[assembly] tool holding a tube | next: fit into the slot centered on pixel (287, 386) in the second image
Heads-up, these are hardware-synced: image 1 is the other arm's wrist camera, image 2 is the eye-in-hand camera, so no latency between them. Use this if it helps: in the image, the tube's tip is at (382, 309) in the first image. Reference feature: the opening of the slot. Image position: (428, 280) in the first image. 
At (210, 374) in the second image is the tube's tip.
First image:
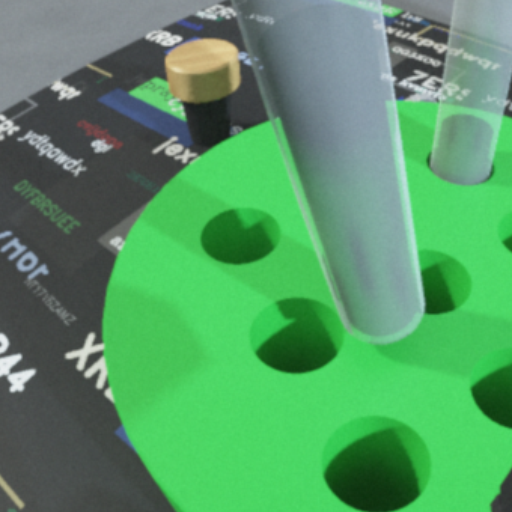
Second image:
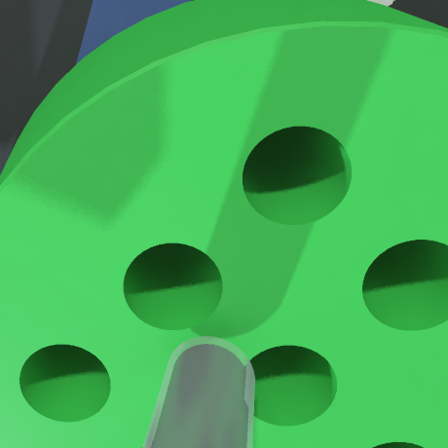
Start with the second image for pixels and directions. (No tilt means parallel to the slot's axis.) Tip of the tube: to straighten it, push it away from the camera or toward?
Toward
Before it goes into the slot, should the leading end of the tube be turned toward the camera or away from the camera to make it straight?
toward
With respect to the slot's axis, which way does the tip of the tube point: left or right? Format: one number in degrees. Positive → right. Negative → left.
8
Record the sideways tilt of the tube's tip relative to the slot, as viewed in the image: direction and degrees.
Right, 8°
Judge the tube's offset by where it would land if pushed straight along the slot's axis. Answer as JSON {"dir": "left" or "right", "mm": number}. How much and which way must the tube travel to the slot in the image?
{"dir": "right", "mm": 14}
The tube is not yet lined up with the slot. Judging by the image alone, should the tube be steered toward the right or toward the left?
Toward the right
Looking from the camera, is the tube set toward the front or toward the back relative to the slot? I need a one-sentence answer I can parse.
It is set toward the front.
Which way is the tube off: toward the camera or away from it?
Toward the camera, 10 mm.
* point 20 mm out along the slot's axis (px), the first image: (440, 214)
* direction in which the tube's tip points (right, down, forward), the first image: [0.10, 0.64, 0.76]
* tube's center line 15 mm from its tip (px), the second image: (204, 412)
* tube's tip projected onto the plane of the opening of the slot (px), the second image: (207, 356)
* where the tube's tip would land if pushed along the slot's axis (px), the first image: (380, 327)
